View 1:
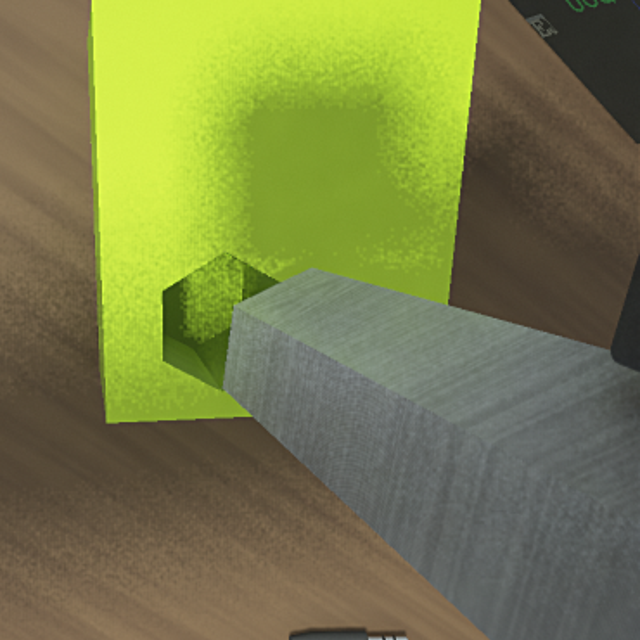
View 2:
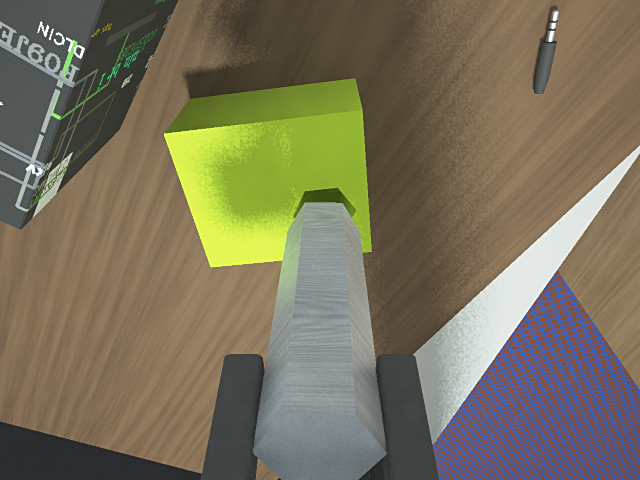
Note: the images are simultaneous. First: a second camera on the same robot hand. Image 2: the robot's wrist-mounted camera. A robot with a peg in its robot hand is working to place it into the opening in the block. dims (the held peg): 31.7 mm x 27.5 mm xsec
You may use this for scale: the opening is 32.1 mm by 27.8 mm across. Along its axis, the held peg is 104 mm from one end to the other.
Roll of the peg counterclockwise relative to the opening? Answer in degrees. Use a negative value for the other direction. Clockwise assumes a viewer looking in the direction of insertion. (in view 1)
-7

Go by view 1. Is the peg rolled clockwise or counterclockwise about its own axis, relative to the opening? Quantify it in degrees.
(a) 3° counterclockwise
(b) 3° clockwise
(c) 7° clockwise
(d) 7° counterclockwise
c

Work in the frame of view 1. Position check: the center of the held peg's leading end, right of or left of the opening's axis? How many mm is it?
8.8 mm right

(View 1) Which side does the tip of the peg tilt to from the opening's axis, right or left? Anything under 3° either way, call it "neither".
left

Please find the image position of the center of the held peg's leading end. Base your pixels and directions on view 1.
(297, 351)

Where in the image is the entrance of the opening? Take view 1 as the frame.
(223, 323)

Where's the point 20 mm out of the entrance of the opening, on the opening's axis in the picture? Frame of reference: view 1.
(242, 343)

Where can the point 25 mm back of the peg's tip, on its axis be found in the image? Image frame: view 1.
(356, 385)

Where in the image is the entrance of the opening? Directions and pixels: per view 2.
(324, 213)

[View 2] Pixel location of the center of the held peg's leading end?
(323, 230)

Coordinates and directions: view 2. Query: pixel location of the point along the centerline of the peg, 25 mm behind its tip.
(322, 262)

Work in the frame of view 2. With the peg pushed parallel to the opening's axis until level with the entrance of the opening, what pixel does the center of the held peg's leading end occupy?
(323, 198)

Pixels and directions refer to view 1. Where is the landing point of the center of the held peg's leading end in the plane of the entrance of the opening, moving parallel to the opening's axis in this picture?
(262, 323)

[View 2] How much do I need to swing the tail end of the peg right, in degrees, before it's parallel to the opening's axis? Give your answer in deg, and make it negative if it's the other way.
1

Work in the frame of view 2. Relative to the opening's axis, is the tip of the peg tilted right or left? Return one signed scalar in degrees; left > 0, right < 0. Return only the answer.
-1
